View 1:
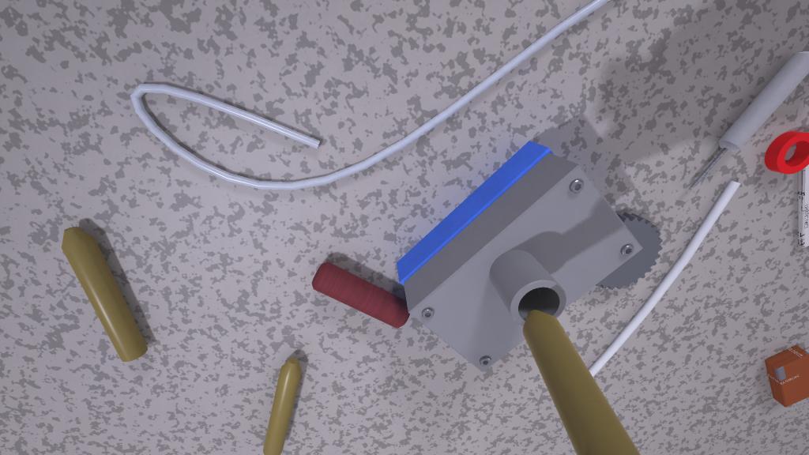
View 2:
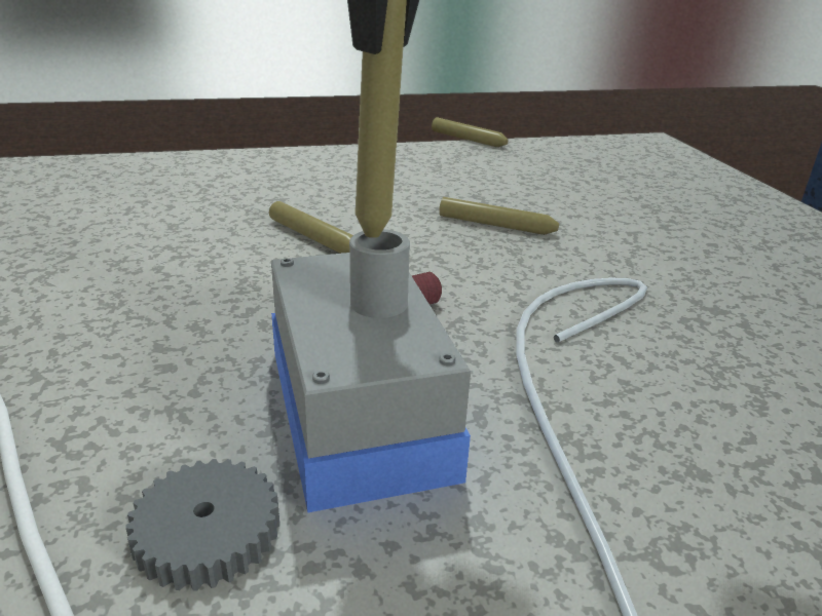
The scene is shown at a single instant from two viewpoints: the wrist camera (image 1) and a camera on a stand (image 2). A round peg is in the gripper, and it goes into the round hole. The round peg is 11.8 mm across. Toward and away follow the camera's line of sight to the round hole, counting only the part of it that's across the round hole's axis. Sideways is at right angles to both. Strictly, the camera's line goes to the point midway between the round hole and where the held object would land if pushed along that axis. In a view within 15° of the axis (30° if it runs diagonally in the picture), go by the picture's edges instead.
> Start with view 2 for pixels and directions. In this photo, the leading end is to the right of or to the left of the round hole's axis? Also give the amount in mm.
left, 2 mm
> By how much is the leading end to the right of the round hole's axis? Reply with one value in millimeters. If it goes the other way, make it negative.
-2
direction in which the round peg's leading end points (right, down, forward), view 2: [-0.08, 0.90, 0.42]
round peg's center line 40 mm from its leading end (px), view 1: (588,419)
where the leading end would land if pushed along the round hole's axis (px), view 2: (372,236)
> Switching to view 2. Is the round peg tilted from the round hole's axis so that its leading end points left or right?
left
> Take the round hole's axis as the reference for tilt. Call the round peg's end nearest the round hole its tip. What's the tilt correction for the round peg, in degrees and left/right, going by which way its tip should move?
3° right
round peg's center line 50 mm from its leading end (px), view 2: (381,74)
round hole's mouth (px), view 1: (538,305)
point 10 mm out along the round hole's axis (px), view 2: (380,211)
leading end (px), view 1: (534,315)
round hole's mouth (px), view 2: (379,240)
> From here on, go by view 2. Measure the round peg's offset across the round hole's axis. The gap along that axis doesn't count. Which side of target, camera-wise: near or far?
Far.
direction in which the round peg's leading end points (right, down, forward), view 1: [0.02, -0.38, 0.92]
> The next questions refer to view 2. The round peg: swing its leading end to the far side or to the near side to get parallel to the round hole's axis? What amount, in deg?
far side, 5°
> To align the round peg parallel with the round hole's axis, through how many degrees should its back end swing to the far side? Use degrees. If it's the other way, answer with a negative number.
-5
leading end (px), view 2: (372,235)
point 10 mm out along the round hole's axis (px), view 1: (553,324)
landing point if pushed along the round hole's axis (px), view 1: (533,314)
